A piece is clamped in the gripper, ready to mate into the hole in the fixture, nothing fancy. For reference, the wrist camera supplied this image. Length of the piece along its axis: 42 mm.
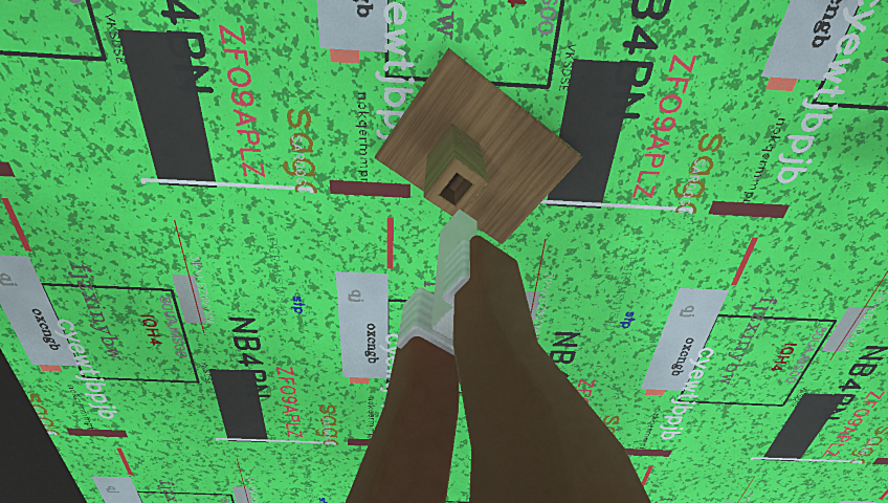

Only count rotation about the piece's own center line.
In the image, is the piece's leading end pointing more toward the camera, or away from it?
away
